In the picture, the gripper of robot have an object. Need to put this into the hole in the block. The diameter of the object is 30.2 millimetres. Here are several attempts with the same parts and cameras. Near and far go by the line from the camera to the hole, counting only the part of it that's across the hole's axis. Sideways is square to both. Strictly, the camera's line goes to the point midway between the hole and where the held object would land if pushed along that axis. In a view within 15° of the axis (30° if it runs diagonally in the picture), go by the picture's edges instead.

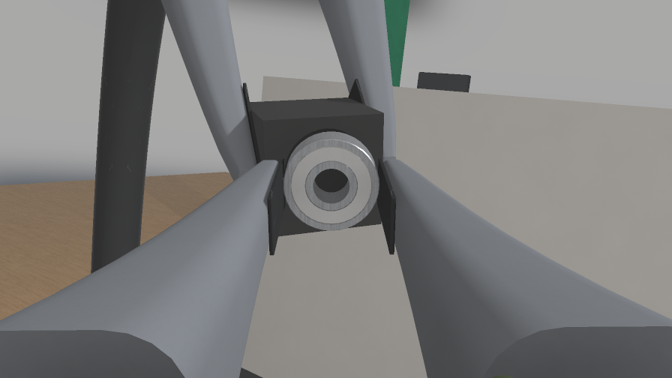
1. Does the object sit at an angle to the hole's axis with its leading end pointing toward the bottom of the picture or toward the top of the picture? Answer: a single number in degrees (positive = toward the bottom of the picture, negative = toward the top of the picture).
0
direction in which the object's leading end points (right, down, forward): [-0.01, -0.31, 0.95]
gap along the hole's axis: 13.9 mm

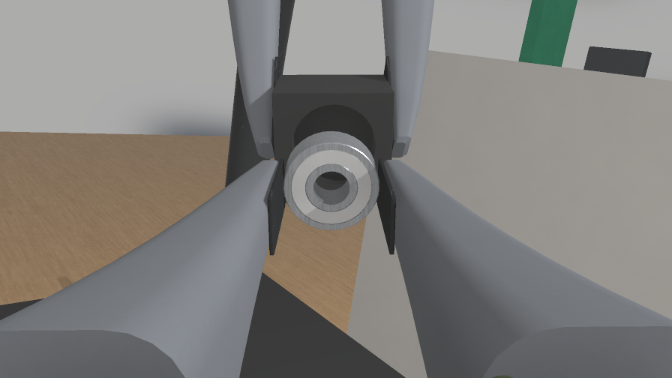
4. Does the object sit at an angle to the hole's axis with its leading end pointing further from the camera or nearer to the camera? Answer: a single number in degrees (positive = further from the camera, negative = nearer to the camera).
-3
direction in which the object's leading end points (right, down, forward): [-0.03, -0.41, 0.91]
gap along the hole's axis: 24.8 mm

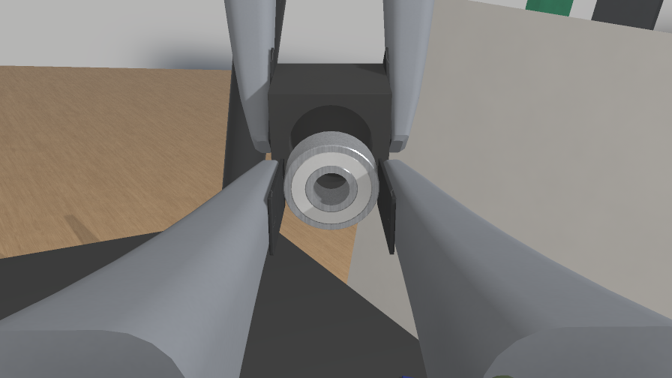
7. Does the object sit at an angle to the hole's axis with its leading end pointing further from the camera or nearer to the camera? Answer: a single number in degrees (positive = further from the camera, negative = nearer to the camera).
0
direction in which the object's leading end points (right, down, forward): [-0.01, -0.47, 0.89]
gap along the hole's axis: 24.0 mm

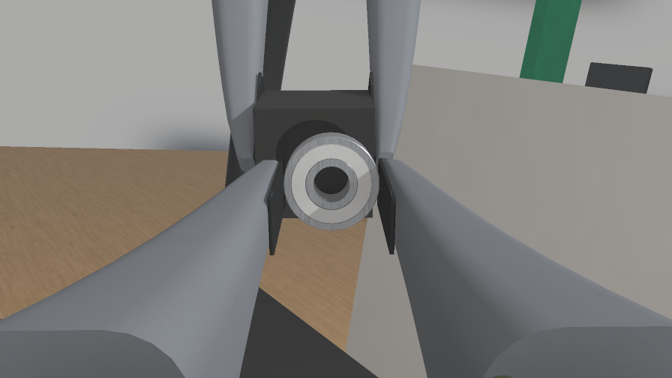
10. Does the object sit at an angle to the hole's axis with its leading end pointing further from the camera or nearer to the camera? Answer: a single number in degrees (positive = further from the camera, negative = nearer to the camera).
7
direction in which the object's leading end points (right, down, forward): [-0.03, -0.21, 0.98]
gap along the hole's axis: 22.4 mm

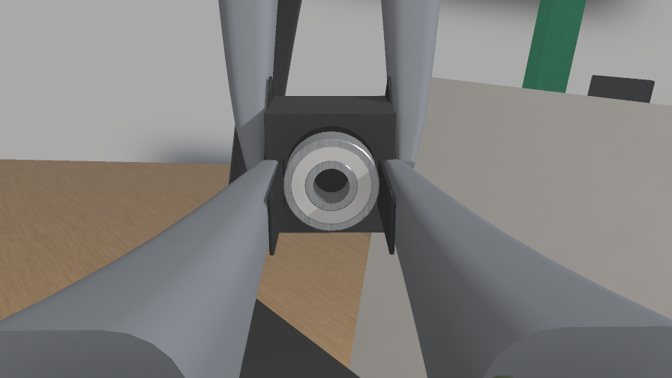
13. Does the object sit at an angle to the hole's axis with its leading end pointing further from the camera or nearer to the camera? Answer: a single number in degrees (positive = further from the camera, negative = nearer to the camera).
0
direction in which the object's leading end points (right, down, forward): [-0.01, -0.31, 0.95]
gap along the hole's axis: 6.5 mm

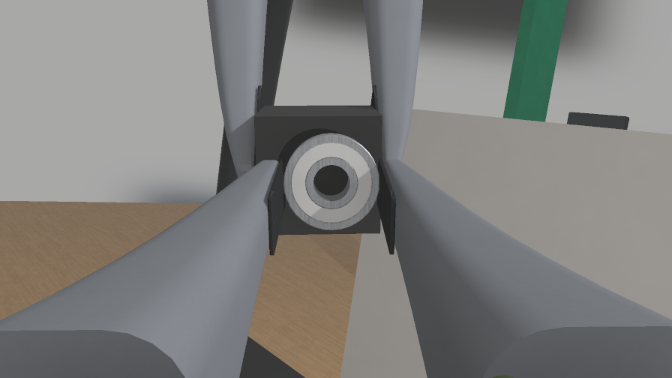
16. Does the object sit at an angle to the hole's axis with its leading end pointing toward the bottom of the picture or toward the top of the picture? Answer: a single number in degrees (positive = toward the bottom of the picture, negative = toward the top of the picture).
5
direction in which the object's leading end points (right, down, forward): [-0.03, -0.15, 0.99]
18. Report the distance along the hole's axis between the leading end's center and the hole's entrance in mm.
Hard to tell from nearly end-on: about 1 to 21 mm. A side view would settle it.

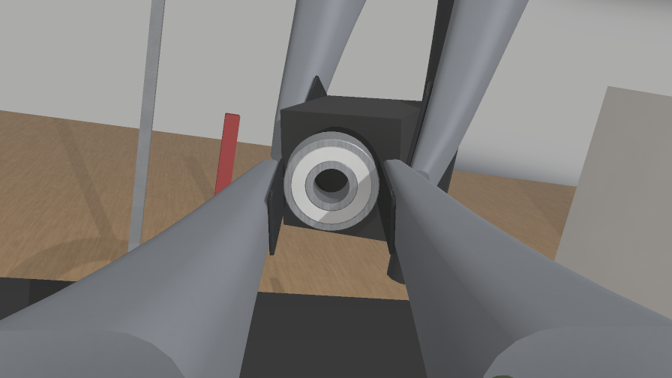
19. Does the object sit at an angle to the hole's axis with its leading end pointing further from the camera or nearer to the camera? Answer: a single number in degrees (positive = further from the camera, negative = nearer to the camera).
20
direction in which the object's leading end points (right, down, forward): [-0.01, -0.31, 0.95]
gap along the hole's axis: 6.4 mm
